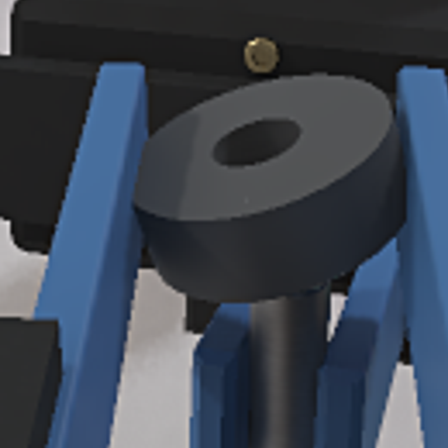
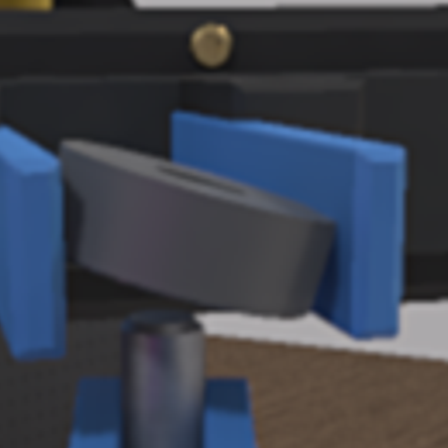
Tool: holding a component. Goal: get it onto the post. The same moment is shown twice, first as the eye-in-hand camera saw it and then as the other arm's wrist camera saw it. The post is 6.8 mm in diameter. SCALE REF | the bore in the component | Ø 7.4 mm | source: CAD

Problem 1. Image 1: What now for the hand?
Swing the component's tail end 16° right, pivoting on its leading end. Shift the component 0.7 mm right and 1.0 mm toward the camera. Then slide it straight on.
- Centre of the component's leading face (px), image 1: [282, 222]
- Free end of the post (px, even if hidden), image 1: [290, 265]
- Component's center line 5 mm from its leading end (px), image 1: [265, 170]
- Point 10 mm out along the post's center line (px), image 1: [292, 160]
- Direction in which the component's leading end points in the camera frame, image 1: [0.29, 0.89, 0.36]
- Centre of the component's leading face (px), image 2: [173, 275]
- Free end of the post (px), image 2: [162, 316]
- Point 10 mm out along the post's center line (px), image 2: [161, 192]
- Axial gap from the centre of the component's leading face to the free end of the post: 3.5 mm
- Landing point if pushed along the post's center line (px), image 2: [173, 319]
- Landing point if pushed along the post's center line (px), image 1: [281, 258]
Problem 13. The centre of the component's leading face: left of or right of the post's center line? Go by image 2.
Right
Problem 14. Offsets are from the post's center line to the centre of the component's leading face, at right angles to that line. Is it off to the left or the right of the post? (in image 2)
right
